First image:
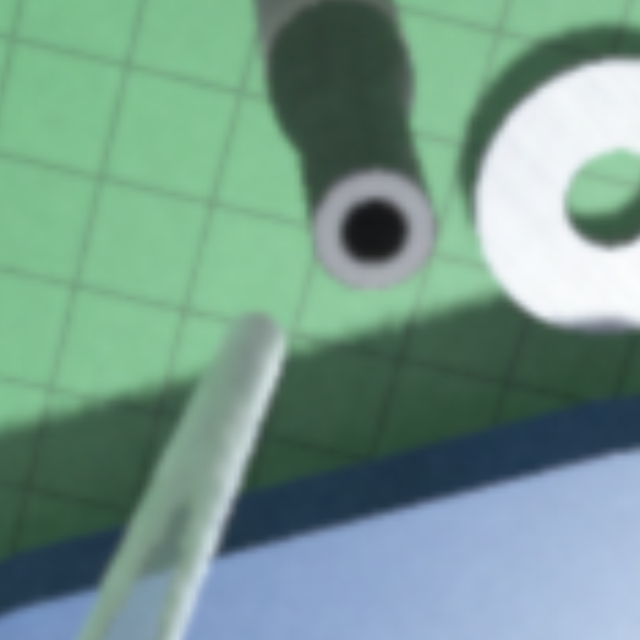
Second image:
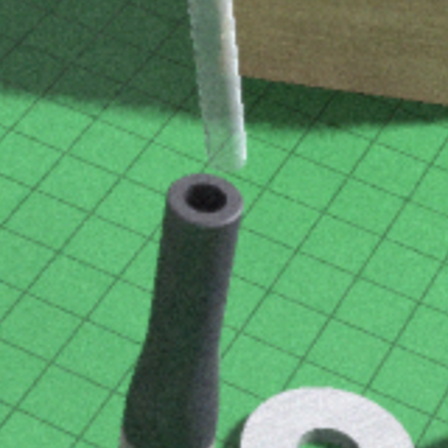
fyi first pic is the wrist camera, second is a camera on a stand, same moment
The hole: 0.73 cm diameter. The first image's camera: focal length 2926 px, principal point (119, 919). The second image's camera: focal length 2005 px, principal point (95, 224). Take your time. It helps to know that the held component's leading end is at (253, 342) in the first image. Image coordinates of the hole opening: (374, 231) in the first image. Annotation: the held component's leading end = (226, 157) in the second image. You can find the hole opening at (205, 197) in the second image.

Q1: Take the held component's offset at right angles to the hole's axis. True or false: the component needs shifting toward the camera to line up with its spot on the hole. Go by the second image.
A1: False

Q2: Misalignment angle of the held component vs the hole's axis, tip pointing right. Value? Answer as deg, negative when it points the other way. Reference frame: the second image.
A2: 11

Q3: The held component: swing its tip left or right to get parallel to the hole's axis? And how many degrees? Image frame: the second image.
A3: 11 degrees left

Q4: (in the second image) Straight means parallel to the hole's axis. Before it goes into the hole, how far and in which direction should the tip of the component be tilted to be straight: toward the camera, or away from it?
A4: 6° toward the camera

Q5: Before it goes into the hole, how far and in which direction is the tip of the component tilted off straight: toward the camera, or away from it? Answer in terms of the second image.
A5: 6° away from the camera
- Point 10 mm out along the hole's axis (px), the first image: (381, 264)
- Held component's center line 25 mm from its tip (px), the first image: (232, 394)
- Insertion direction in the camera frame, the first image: [0.00, -0.53, 0.85]
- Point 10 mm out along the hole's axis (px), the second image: (212, 152)
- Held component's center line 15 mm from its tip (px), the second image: (219, 87)
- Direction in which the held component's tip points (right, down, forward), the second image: [0.12, 0.67, 0.73]
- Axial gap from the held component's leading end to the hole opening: 20.9 mm
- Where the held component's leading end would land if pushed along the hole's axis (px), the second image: (210, 255)
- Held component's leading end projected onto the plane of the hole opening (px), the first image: (245, 269)
